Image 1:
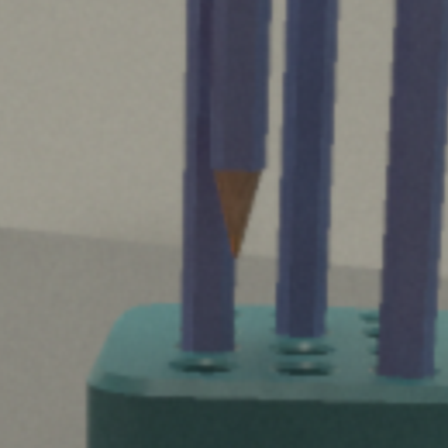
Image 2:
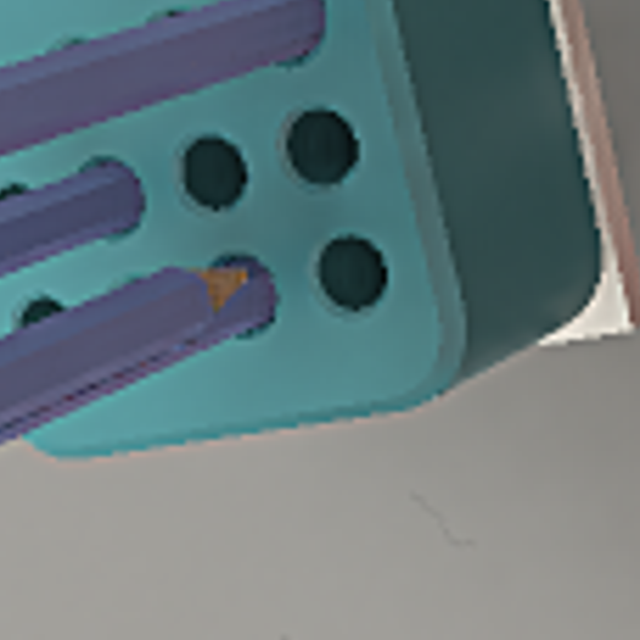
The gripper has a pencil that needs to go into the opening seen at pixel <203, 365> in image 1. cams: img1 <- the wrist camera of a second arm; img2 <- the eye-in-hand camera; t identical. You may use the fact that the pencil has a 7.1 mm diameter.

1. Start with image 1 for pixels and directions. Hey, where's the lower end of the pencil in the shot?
(235, 257)

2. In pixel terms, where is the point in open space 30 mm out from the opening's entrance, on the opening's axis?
(208, 124)

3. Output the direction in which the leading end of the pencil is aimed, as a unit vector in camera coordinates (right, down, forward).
[-0.01, 0.96, 0.27]

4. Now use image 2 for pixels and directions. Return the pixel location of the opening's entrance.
(348, 274)

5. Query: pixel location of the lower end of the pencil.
(244, 274)

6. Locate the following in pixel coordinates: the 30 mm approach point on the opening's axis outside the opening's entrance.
(182, 351)

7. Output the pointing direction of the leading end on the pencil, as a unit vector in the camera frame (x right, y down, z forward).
[0.65, -0.34, 0.68]

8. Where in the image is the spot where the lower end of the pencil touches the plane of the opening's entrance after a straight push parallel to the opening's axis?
(316, 243)

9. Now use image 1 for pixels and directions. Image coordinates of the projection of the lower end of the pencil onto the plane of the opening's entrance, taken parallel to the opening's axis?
(233, 362)

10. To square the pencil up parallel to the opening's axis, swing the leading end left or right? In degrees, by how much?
0°

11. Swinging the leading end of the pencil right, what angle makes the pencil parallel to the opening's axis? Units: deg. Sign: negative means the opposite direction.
0

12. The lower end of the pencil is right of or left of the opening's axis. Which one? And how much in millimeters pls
4 mm right

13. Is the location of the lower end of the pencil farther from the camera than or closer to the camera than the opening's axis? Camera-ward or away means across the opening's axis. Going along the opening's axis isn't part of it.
Farther

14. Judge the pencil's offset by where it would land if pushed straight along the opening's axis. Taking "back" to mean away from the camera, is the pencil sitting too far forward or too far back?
too far back
